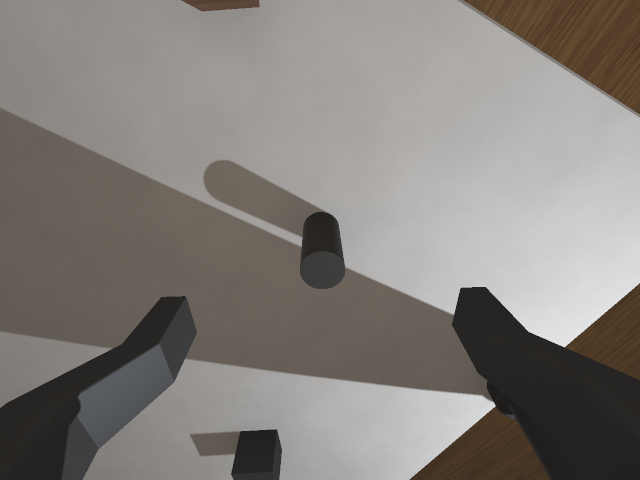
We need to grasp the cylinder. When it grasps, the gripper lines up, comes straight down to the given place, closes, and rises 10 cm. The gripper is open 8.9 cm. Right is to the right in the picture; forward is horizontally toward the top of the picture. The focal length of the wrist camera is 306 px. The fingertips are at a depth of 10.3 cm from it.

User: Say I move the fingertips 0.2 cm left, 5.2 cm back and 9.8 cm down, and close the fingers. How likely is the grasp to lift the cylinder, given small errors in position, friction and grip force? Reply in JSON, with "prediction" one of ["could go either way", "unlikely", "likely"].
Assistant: {"prediction": "unlikely"}

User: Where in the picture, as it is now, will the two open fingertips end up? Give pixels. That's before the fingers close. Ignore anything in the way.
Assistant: (254, 274) and (381, 270)

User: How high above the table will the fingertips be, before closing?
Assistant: 3.1 cm

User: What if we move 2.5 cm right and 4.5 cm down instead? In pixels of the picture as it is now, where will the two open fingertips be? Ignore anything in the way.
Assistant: (280, 247) and (470, 241)

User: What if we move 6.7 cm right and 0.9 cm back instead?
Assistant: (387, 334) and (639, 326)

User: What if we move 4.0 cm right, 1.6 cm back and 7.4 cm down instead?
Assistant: (312, 247) and (467, 242)
